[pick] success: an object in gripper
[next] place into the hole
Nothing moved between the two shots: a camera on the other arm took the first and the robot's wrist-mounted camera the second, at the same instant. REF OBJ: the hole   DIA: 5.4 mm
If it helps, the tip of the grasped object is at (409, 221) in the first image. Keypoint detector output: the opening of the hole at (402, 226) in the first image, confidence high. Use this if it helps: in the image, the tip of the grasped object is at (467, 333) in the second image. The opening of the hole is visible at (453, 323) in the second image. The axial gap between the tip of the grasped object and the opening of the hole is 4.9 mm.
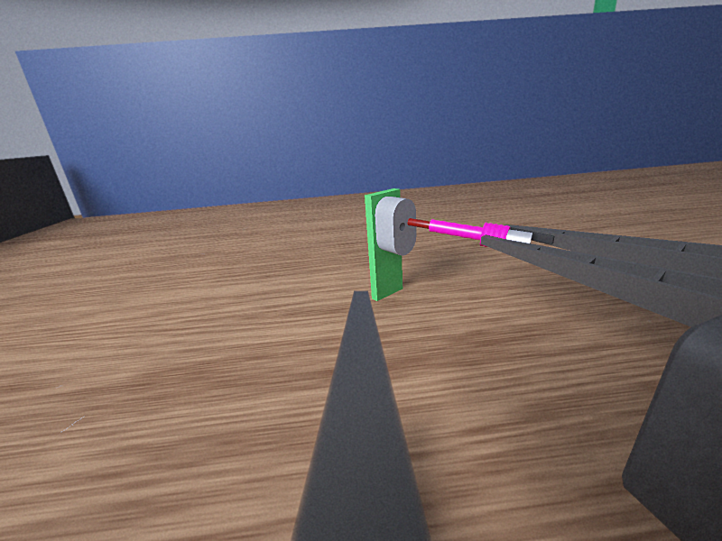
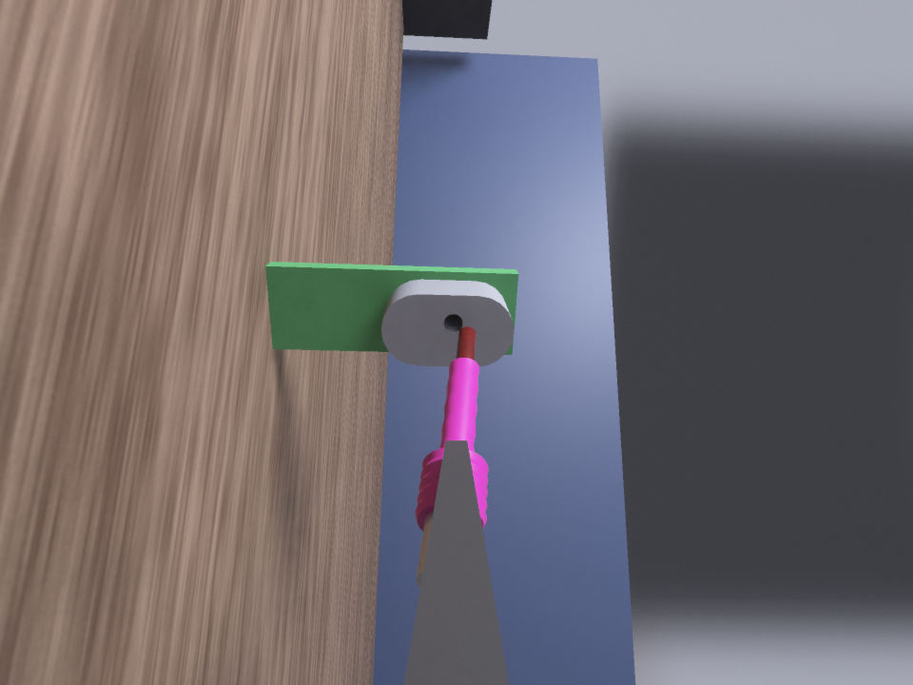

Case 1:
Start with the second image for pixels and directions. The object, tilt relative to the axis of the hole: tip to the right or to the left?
Right
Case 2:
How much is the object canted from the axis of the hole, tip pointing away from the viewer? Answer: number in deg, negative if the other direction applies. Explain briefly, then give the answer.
If it were straight, the object would be seen about 20° from end-on
It's seen about 39° from end-on
Its rear end leans 39 - 20 = 19° away from the viewer, so its tip points toward the viewer
Answer: -19
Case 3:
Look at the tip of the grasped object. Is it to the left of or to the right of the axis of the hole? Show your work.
Tip at (467, 333), hole at (453, 323)
Gap along the axis ≈ 4.9 mm
Pushed straight in, it lands at (466, 327)
Its miss has a component of 12.8 px to the right
Scale that way ≈ 3.52 px/mm
Offset = 12.8 / 3.52 = 3.6 mm
Answer: Right
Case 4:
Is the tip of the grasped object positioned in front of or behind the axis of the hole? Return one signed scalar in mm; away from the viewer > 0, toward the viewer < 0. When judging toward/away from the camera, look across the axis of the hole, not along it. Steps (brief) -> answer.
The second image: tip at (467, 333), hole at (453, 323)
The first image: tip at (409, 221), hole at (402, 226)
Let g be the gap along the axis, d the offset away from the second image's camera, and s the offset to the right in the second image
s ≈ 3.6 mm
In the second image it looks 3.0 mm out along the axis: 0.32 g + 0.95 d - 0.03 s = 3.0
In the first image it looks 3.4 mm out along the axis: 0.75 g + 0.58 d - 0.33 s = 3.4
Solving: g = 4.9 mm, d = 1.6 mm
Answer: 1.6
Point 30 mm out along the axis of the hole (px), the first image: (440, 235)
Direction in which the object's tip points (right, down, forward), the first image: [-0.86, -0.22, 0.46]
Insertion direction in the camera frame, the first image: [-0.64, -0.26, 0.72]
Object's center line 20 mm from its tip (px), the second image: (462, 383)
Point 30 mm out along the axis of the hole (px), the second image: (456, 365)
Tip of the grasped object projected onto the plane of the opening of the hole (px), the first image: (403, 220)
